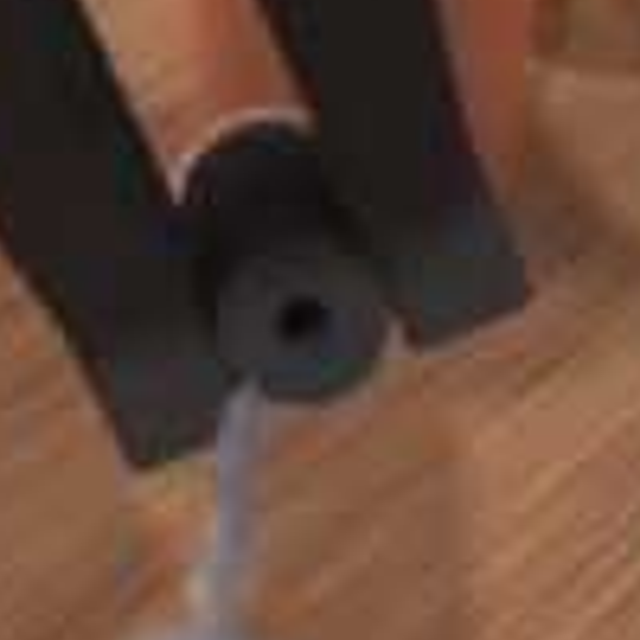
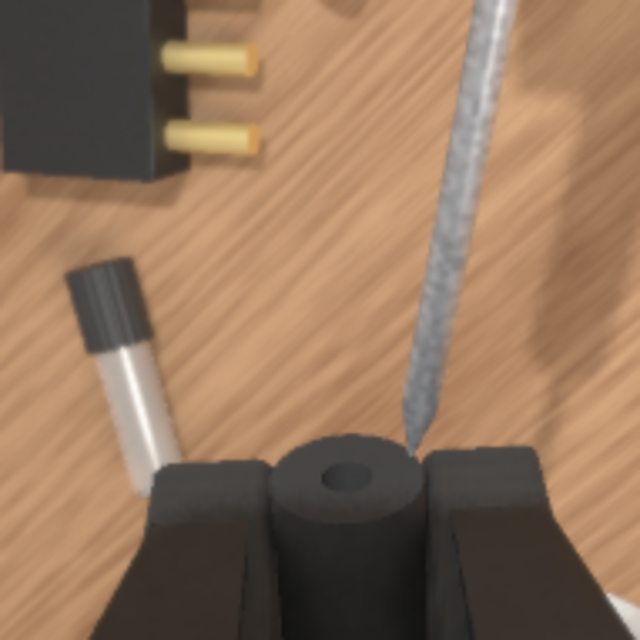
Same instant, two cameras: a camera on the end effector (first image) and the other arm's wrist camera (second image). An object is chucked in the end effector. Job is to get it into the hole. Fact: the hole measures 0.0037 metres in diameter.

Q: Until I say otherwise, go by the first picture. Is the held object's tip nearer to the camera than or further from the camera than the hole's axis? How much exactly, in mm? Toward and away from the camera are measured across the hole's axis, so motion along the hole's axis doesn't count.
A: further, 2.8 mm
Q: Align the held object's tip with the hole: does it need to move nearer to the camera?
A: yes
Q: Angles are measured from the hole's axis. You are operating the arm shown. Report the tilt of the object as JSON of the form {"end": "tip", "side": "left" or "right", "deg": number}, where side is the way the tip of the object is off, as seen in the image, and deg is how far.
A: {"end": "tip", "side": "right", "deg": 10.0}
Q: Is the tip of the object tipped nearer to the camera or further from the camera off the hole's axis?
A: nearer
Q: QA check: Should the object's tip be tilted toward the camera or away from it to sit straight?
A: The tip should be tilted 5.2° away from the camera.
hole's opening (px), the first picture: (303, 325)
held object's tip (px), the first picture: (250, 383)
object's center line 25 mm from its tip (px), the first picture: (217, 579)
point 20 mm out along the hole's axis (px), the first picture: (335, 432)
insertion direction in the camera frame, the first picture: [-0.10, -0.44, 0.89]
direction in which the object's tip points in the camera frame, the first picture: [0.05, -0.55, 0.83]
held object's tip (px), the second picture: (410, 454)
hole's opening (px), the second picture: (347, 477)
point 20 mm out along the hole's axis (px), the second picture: (334, 225)
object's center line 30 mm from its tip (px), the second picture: (485, 59)
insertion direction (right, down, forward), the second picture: [0.00, 0.87, 0.49]
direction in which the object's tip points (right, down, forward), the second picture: [-0.18, 0.89, 0.41]
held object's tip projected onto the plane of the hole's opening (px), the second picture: (410, 457)
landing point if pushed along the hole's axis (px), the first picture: (249, 382)
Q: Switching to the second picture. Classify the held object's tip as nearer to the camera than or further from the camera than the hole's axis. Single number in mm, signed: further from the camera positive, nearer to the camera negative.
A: +2.1
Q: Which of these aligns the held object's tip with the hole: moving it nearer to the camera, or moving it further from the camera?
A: nearer
